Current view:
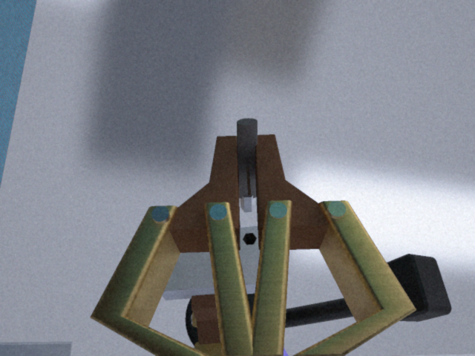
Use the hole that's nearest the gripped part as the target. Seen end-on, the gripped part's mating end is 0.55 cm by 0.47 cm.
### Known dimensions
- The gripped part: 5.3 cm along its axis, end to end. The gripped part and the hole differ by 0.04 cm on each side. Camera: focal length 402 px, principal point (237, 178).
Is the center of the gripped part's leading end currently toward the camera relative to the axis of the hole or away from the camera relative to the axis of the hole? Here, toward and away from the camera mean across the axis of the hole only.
away
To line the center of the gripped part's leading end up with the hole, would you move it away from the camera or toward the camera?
toward
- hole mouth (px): (249, 238)
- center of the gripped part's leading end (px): (247, 206)
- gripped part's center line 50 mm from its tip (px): (247, 129)
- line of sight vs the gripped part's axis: 26 degrees
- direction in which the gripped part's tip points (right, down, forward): [0.02, 0.50, 0.87]
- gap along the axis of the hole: 26.4 mm
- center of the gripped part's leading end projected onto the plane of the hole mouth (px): (248, 232)
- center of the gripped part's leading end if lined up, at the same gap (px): (249, 213)
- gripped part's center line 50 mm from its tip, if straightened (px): (244, 129)
